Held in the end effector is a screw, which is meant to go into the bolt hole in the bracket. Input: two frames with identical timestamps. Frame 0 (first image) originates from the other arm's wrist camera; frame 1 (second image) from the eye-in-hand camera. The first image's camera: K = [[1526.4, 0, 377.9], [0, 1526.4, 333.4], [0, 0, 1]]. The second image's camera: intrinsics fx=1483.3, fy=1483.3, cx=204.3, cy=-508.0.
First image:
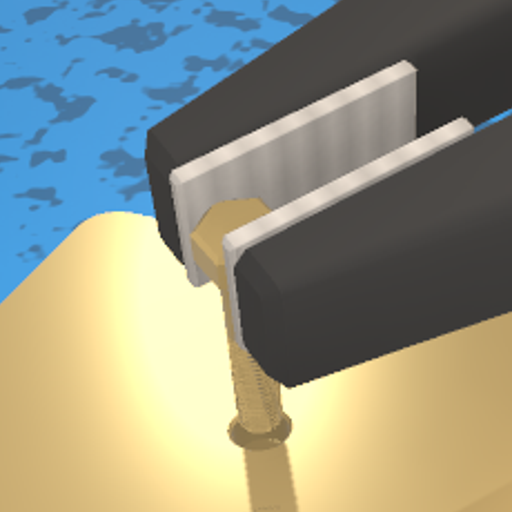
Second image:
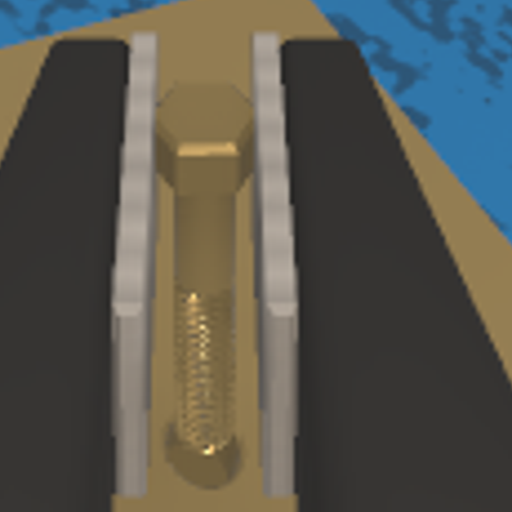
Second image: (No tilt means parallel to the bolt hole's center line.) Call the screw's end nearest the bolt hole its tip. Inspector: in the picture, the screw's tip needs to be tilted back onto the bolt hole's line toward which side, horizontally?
Left
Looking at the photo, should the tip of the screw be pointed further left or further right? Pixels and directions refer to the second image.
It should be pointed further left.
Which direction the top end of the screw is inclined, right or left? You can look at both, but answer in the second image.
It is inclined to the left.
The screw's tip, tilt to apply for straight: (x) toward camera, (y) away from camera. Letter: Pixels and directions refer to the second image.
y
